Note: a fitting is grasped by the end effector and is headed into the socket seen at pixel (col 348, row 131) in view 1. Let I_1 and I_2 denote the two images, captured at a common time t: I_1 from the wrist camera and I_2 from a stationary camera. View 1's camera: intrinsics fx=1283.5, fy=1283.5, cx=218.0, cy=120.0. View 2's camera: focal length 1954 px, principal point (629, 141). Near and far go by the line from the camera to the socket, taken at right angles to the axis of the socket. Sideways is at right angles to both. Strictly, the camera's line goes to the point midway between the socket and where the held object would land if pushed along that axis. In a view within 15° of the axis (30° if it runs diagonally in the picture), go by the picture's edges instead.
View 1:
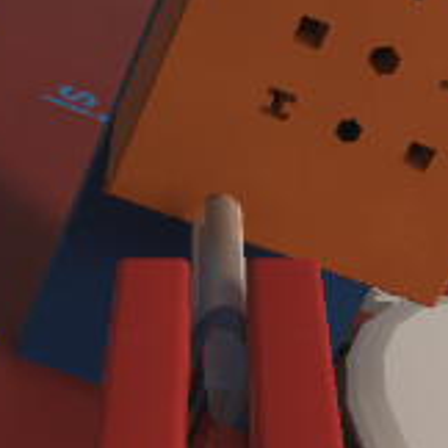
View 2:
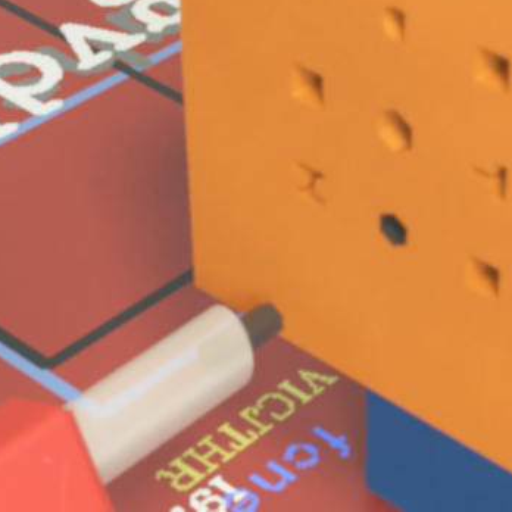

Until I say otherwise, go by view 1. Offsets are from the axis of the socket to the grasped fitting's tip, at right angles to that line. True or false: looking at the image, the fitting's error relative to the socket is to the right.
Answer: False
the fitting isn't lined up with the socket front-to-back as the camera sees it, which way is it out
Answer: back, away from the camera
